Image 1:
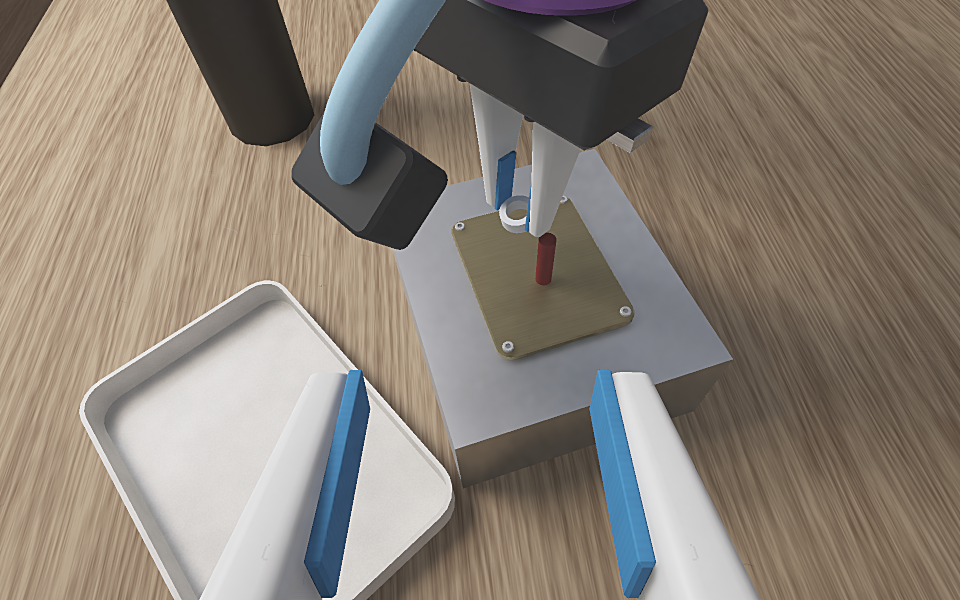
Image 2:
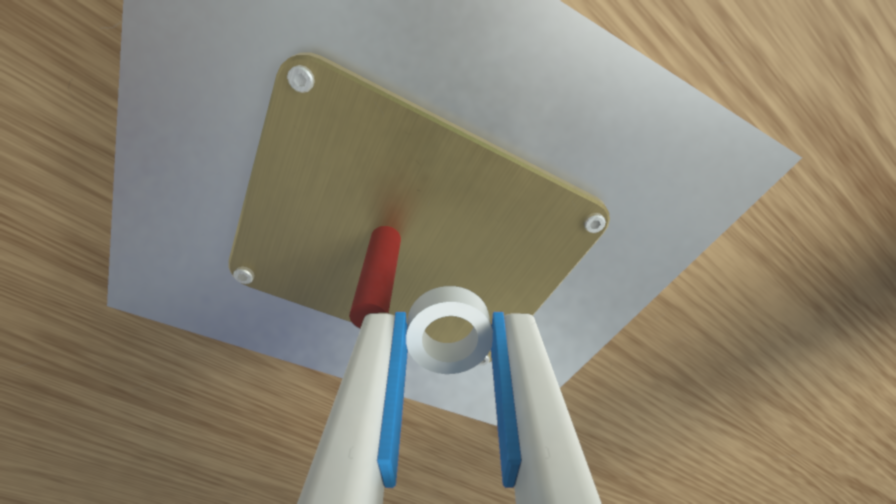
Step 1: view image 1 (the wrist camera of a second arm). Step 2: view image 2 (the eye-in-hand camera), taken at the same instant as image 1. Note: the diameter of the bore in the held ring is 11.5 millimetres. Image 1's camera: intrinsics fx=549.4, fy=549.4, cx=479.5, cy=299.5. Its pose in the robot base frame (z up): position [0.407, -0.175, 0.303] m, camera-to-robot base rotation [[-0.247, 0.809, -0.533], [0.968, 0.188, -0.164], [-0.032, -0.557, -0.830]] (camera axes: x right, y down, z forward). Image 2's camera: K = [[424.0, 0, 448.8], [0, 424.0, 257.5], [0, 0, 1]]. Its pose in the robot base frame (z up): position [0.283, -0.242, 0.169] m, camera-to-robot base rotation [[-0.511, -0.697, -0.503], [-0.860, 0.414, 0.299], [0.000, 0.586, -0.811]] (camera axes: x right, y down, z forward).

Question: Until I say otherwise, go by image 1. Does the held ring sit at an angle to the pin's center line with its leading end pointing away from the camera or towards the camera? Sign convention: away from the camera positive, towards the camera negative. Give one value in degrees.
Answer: 7
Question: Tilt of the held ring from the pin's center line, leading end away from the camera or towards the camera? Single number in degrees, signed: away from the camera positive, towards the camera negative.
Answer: 7
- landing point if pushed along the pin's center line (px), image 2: (448, 315)
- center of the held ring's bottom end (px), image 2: (448, 321)
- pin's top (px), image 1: (547, 239)
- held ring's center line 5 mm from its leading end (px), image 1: (517, 212)
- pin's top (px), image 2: (368, 317)
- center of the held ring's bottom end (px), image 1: (519, 218)
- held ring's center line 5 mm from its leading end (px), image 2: (449, 334)
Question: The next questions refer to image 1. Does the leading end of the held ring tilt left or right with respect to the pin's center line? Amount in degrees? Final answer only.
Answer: 9° right
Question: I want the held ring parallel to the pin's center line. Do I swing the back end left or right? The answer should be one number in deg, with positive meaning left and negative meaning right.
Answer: -9
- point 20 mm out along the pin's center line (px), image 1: (550, 210)
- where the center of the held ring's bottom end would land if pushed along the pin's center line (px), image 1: (519, 221)
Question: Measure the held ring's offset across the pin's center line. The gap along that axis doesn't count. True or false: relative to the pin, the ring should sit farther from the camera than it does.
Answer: False
